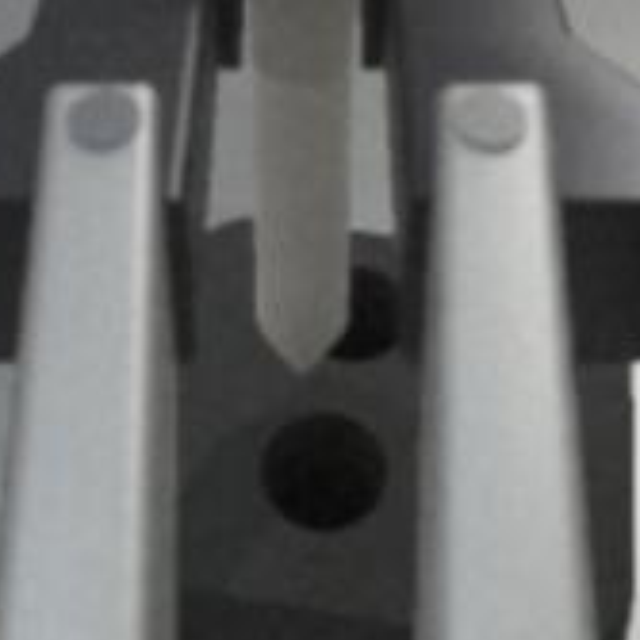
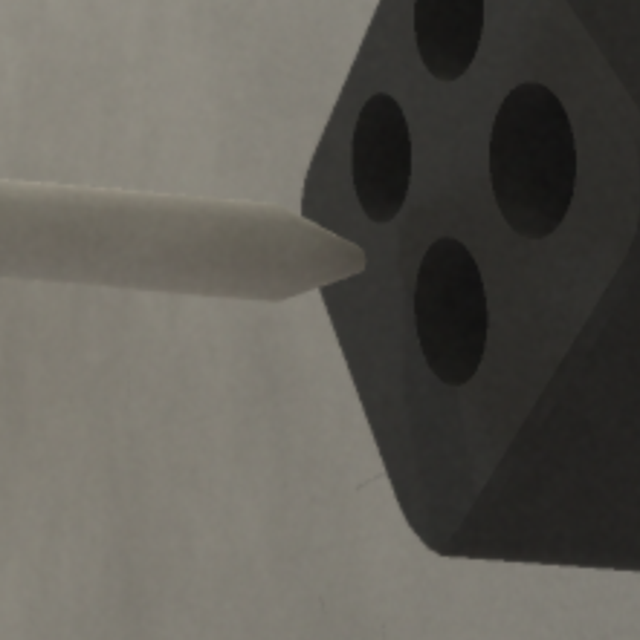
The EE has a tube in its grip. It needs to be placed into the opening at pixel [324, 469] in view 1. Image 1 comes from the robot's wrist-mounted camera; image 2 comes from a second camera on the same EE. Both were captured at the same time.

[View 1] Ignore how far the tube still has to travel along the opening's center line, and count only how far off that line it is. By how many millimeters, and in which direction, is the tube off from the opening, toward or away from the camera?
9 mm away from the camera

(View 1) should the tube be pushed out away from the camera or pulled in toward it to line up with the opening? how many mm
pulled in toward the camera, 9 mm

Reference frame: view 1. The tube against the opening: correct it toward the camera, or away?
toward the camera

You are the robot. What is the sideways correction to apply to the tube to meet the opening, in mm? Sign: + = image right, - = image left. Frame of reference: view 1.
+2 mm

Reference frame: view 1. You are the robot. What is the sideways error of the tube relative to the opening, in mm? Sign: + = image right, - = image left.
-2 mm
